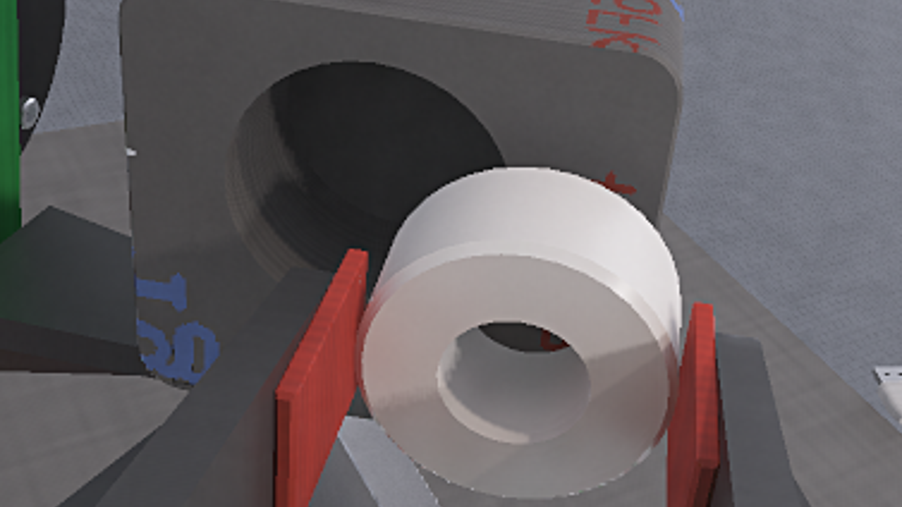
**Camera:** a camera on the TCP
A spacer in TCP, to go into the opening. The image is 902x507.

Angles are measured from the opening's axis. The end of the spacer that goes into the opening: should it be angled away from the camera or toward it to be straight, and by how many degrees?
Away from the camera, 2°
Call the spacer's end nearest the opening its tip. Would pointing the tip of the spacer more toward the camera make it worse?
Yes
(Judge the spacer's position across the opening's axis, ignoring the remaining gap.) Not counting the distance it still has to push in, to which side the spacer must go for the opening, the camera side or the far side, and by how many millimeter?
To the camera side, 2 mm.
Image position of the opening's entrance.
[368, 199]
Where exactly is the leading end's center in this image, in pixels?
[531, 297]
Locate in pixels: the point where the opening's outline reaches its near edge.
[407, 71]
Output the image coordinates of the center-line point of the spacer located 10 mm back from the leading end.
[520, 350]
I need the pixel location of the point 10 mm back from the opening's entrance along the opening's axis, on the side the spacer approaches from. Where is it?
[346, 241]
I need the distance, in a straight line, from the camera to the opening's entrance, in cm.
13.8 cm
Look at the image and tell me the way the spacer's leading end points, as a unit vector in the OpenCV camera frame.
[0.11, -0.51, 0.86]
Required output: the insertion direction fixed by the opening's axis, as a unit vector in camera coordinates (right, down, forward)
[0.10, -0.47, 0.88]
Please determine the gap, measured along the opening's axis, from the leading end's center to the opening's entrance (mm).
5
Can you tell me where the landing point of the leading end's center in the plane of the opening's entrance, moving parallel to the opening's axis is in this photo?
[536, 274]
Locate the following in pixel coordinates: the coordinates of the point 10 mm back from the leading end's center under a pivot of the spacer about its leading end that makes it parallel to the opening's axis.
[520, 346]
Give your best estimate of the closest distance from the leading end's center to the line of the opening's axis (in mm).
22
